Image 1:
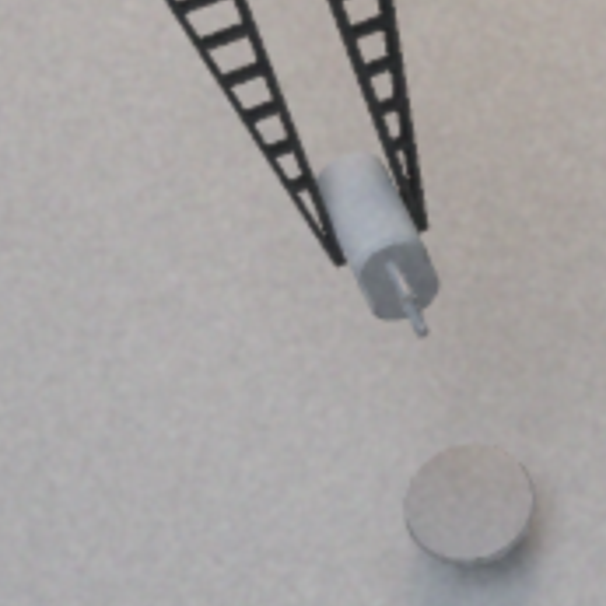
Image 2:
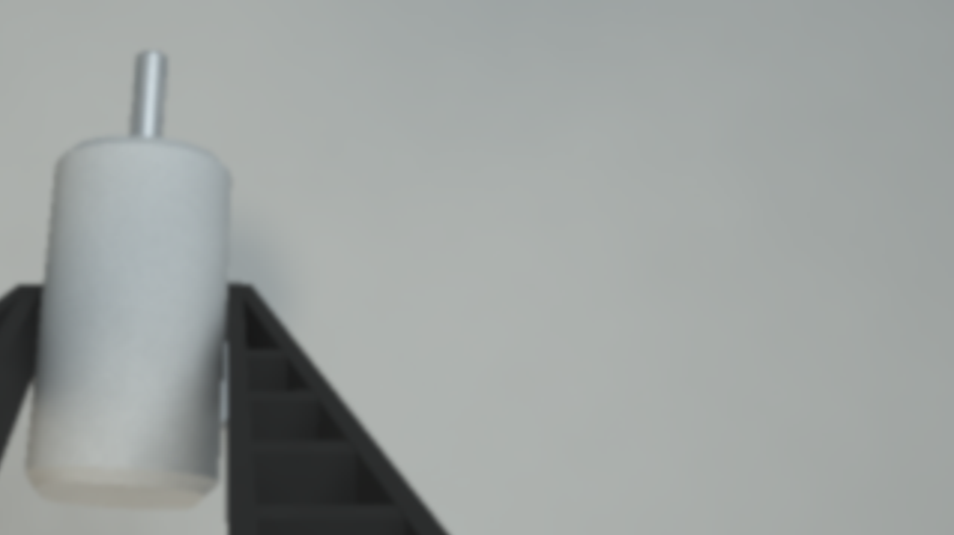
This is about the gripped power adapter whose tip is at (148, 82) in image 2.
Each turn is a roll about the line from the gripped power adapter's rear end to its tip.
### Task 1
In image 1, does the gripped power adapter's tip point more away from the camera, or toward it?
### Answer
Toward
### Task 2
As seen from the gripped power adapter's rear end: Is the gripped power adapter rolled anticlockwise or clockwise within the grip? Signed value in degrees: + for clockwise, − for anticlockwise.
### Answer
6.0
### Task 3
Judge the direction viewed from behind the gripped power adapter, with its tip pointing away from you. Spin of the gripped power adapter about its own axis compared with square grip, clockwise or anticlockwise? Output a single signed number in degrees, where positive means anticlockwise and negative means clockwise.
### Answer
-6.0
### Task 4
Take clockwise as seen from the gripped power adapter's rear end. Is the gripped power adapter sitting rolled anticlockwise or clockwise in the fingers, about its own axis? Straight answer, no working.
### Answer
Clockwise
